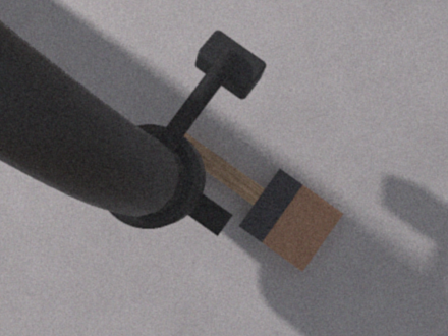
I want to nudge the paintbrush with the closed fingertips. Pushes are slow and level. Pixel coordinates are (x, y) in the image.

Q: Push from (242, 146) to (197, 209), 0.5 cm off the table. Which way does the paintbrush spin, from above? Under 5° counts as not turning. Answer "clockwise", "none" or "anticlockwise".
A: anticlockwise
